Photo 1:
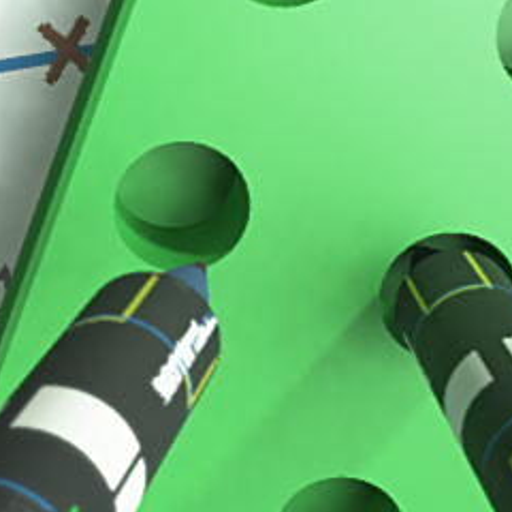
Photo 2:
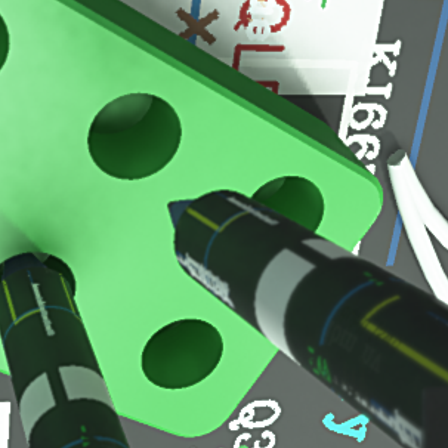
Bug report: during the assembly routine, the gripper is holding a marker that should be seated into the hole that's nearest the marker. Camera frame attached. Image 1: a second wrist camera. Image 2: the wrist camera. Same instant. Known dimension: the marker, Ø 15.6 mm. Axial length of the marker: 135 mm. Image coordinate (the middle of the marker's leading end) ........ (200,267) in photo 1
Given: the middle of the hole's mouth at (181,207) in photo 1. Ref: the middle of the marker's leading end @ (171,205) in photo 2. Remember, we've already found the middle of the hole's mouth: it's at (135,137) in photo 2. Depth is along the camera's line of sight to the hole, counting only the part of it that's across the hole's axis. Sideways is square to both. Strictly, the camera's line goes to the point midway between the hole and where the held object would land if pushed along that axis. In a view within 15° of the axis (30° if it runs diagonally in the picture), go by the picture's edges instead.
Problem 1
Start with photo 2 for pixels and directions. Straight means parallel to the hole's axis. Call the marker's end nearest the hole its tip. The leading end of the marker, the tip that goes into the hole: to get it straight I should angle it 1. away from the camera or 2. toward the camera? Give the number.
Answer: 2
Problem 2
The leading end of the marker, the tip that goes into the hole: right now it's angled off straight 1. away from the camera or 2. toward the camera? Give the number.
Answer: 1
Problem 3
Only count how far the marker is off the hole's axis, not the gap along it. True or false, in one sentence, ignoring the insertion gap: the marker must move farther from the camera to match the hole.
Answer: False, it must not move farther from the camera.
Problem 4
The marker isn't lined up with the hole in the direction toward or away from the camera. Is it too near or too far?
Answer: Too far
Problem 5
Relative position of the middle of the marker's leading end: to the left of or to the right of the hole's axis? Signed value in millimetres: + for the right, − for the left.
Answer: -0.4
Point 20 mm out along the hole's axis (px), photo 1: (190,250)
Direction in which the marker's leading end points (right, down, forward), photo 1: [0.38, -0.31, 0.87]
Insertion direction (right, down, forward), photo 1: [0.11, -0.31, 0.94]
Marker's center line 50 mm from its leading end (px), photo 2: (283,279)
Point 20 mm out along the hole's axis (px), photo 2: (161,183)
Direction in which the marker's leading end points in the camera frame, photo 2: [-0.41, -0.20, 0.89]
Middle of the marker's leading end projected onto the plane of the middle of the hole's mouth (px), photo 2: (134,140)
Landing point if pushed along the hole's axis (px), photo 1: (187,206)
